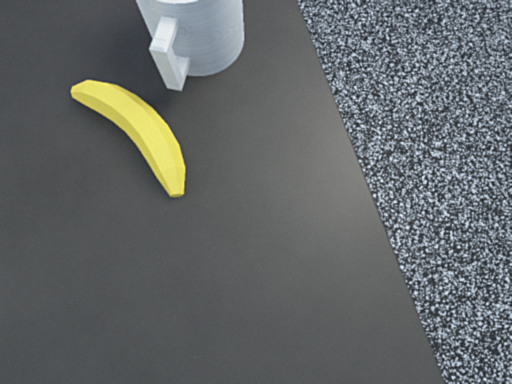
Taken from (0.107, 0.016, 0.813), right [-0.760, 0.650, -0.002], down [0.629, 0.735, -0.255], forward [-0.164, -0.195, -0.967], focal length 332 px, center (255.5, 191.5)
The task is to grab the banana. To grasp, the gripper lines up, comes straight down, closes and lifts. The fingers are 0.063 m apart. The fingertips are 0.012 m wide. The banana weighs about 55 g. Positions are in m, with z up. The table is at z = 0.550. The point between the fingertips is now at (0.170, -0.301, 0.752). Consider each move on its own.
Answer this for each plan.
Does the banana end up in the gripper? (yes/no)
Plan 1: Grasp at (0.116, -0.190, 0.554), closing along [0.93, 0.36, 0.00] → yes
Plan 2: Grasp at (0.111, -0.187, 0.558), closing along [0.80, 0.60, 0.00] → yes
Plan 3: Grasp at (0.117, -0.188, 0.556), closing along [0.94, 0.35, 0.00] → yes
